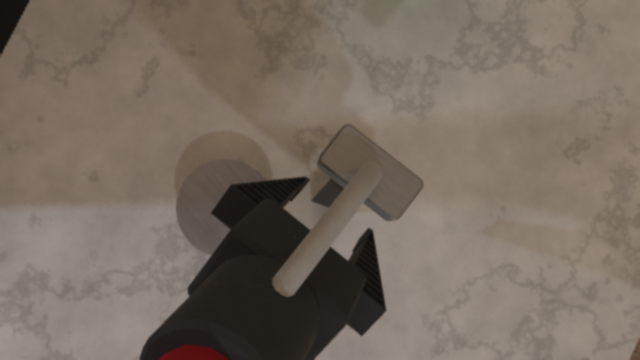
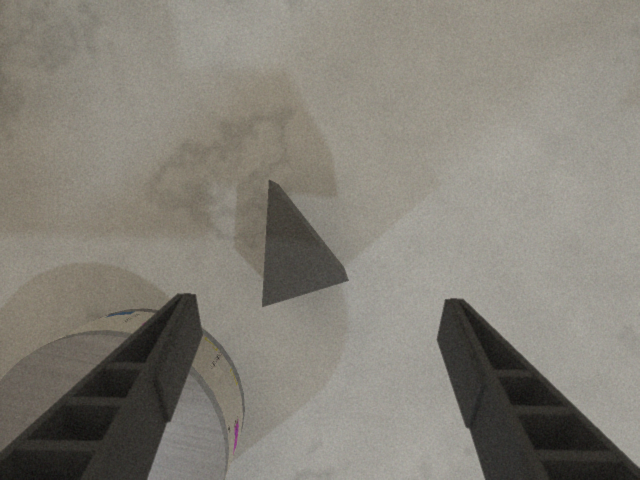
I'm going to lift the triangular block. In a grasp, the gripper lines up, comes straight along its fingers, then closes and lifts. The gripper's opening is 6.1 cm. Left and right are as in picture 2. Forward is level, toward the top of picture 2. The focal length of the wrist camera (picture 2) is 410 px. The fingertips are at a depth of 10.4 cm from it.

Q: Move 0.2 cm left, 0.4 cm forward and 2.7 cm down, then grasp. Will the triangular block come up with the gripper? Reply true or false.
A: false
